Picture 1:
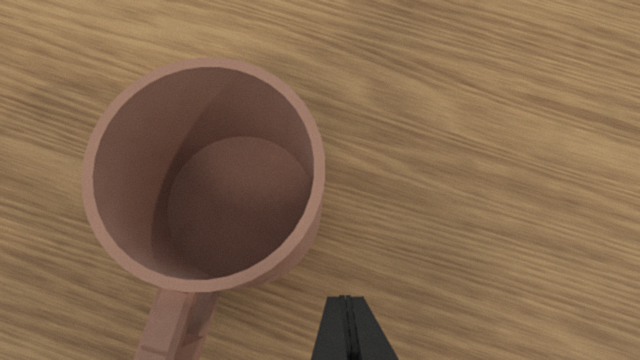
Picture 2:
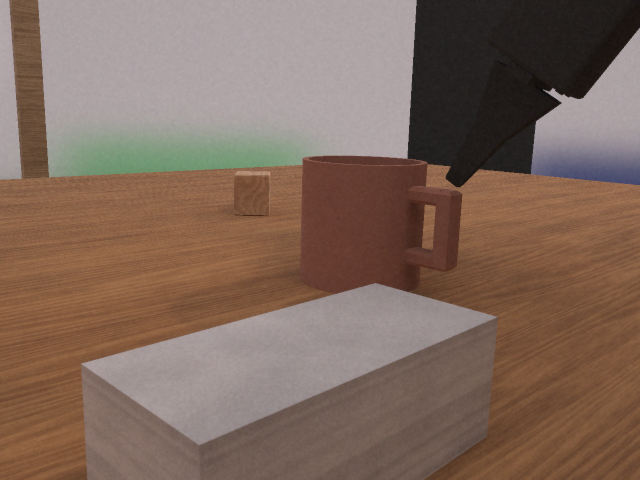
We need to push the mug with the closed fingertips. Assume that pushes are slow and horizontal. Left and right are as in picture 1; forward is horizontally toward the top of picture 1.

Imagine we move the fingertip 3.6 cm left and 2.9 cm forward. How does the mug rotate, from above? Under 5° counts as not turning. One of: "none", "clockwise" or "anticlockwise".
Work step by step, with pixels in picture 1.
The push goes from [344, 308] to [237, 220].
In picture 1, it goes mostly left.
The center of mass is at [225, 208]. Projected to the push's height, it's at [208, 194].
The push's line passes through the center of mass.
Pushing left, through the center of mass, slides it with almost no turn.
Answer: none
